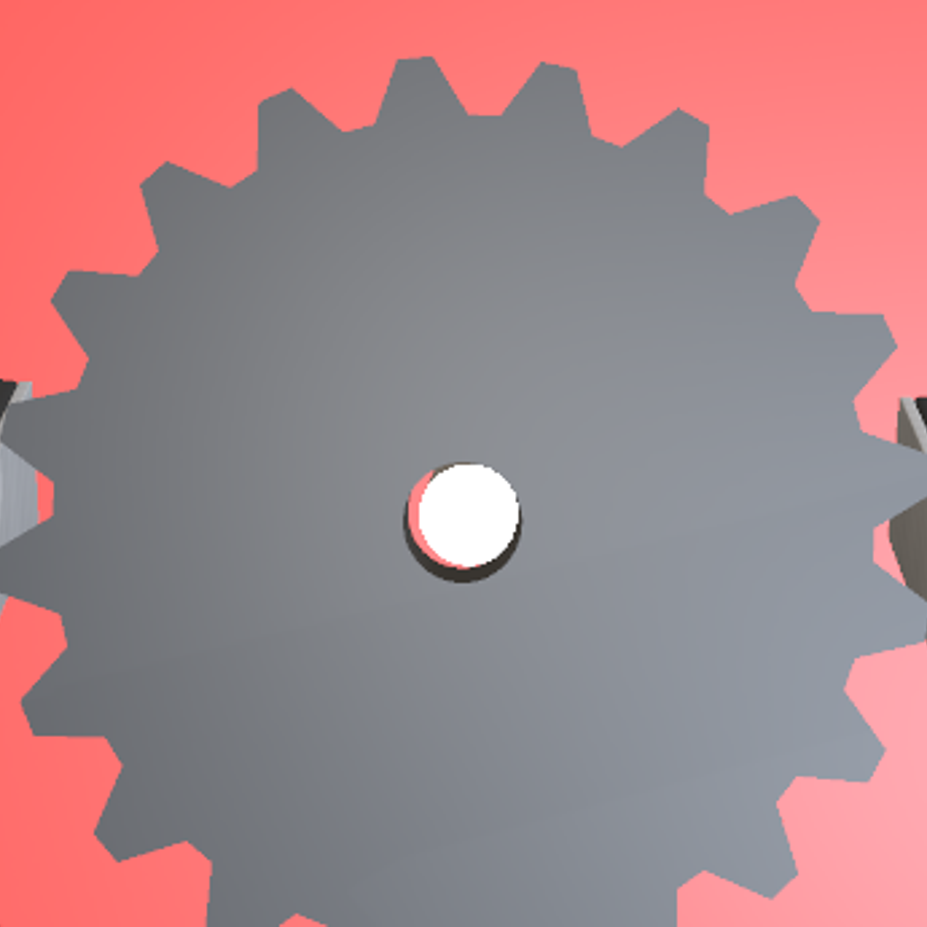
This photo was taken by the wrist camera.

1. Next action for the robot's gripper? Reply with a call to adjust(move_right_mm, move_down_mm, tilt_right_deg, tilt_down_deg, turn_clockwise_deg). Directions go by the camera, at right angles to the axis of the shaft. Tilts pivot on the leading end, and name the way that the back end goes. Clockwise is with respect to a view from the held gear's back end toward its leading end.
adjust(0.4, 0.4, 0, 0, 0)
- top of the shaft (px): [469, 514]
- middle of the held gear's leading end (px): [462, 512]
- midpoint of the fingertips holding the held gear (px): [463, 459]
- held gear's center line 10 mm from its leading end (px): [462, 522]
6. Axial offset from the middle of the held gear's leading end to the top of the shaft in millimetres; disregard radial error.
Unclear from nearly end-on: about 3 to 17 mm. A side view would help.
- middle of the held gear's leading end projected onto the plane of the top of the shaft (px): [462, 507]
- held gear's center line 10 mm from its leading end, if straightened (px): [462, 522]
